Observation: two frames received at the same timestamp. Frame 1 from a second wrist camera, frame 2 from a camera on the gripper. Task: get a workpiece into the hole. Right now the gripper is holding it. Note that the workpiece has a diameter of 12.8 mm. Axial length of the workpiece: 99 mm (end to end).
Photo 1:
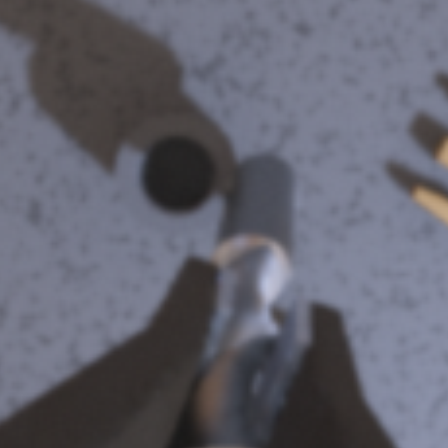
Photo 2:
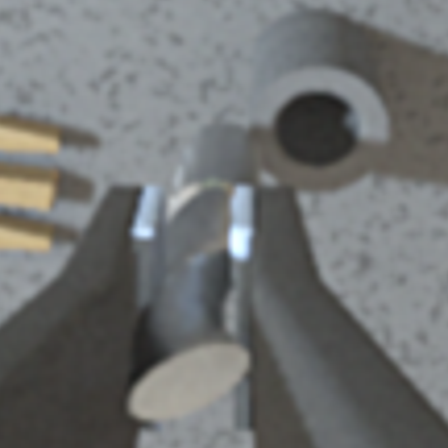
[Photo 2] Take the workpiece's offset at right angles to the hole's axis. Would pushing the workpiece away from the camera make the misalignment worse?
Yes
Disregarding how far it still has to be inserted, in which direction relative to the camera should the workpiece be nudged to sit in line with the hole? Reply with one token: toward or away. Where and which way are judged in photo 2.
toward
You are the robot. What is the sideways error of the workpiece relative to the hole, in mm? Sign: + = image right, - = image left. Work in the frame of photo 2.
-15.8 mm
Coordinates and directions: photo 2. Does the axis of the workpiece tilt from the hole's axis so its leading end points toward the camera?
No
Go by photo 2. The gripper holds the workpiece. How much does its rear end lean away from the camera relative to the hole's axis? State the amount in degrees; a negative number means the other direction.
-15
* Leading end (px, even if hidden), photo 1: [264, 184]
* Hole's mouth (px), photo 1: [176, 174]
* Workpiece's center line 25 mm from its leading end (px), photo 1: [256, 231]
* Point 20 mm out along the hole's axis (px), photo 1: [173, 182]
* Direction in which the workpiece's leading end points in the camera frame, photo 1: [0.03, -0.41, 0.91]
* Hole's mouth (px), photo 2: [318, 132]
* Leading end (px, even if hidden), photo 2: [222, 158]
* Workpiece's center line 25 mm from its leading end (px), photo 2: [217, 194]
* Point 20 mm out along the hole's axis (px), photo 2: [322, 190]
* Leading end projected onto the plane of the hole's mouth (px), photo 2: [223, 154]
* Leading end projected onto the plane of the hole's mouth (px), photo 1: [264, 183]
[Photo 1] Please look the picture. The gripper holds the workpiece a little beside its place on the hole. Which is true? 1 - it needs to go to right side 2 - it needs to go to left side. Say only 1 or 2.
2
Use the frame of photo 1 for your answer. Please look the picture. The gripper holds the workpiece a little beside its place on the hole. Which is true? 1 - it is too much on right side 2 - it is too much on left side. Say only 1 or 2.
1
